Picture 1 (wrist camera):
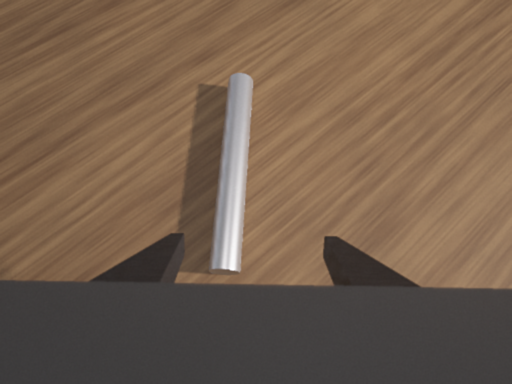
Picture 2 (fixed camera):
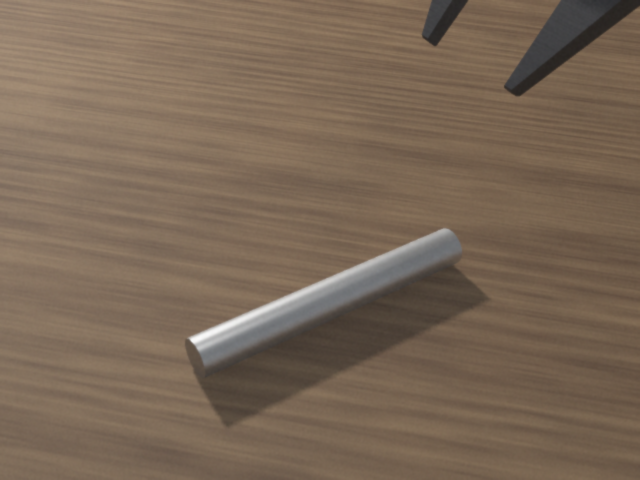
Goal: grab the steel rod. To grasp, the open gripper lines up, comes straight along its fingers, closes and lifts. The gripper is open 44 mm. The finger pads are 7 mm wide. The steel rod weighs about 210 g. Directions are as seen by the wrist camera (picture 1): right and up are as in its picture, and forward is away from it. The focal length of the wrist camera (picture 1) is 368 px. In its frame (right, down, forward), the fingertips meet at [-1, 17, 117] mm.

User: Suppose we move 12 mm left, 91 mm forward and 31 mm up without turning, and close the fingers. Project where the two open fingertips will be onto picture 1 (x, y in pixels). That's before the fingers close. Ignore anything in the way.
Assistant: [195, 166] and [273, 168]

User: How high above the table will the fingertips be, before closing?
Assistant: 18 mm

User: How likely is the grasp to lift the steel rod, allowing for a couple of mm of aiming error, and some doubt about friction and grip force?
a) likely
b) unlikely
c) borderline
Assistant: b
